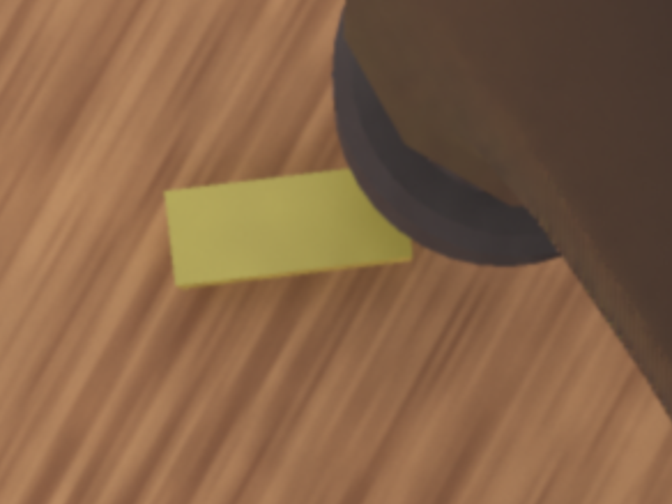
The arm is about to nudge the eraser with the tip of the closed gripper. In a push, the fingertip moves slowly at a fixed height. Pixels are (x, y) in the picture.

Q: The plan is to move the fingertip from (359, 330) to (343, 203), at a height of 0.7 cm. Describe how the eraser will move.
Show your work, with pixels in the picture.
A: In the picture, it goes mostly up.
The center of mass is at (289, 226).
The push's line passes right of the center of mass.
Pushing up, right of the center of mass, turns it counterclockwise.
Answer: It slides, and turns counterclockwise by about 40° (seen from above).
